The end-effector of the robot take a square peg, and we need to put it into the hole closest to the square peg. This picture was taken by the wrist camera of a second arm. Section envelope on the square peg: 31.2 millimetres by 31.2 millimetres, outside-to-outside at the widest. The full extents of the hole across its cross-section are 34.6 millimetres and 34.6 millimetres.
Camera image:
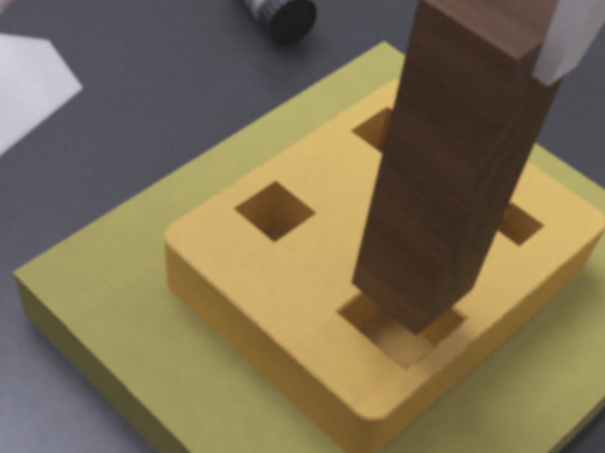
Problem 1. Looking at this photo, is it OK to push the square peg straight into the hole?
Yes. It's lined up and straight, so slide it straight in.
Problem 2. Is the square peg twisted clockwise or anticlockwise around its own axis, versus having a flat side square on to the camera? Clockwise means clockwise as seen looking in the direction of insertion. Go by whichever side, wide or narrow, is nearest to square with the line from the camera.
clockwise
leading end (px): (411, 286)
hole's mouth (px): (402, 314)
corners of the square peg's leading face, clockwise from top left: (350, 283), (408, 239), (472, 290), (415, 336)
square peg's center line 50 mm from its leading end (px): (444, 188)
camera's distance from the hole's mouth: 34.9 cm
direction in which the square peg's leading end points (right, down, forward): [-0.04, 0.54, 0.84]
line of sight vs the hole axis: 38°
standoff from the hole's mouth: 17.5 mm
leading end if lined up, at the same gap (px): (411, 286)
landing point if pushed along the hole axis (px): (402, 315)
